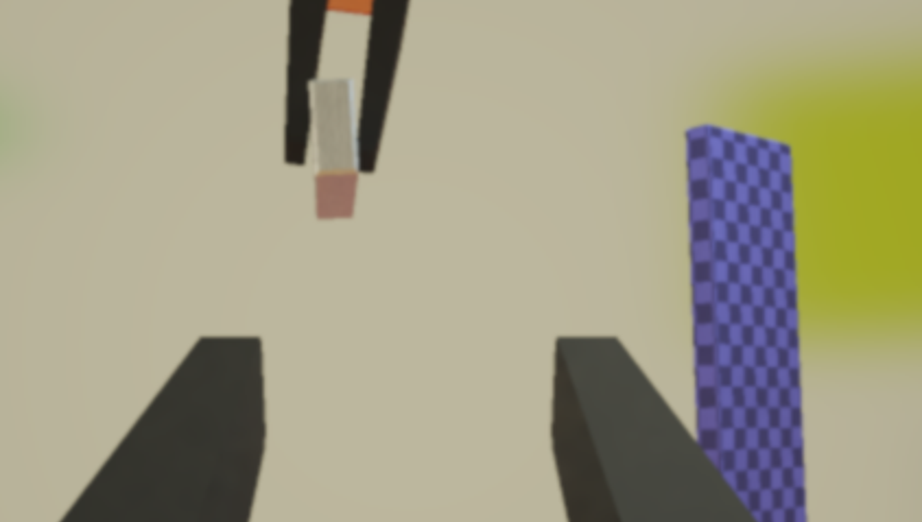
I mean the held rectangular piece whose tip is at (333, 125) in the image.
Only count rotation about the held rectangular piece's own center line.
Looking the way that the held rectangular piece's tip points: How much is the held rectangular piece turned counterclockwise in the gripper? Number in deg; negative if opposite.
-10
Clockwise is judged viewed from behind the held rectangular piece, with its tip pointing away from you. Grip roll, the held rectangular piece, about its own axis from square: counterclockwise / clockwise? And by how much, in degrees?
10° clockwise
